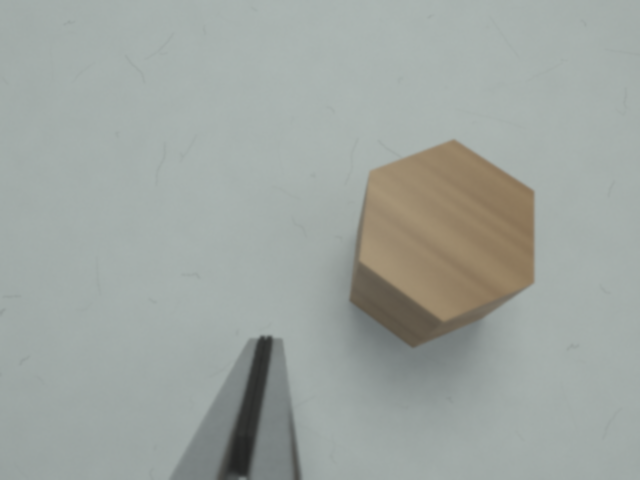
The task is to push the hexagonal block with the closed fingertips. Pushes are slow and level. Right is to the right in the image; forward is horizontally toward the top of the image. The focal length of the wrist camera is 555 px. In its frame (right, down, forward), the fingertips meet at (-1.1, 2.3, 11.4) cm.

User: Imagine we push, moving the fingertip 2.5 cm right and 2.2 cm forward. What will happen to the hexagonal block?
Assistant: It slides, and turns clockwise by about 15° (seen from above).
